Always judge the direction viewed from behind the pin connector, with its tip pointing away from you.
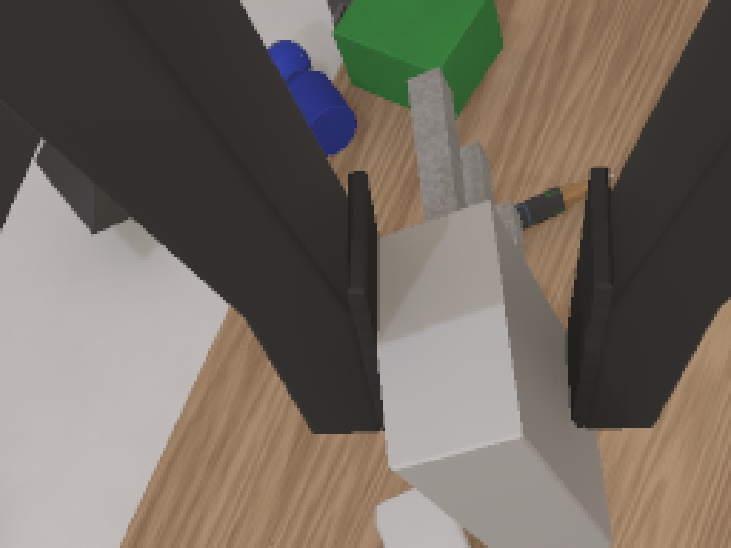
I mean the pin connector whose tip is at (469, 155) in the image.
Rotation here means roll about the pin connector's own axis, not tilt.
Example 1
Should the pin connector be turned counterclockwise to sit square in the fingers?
No
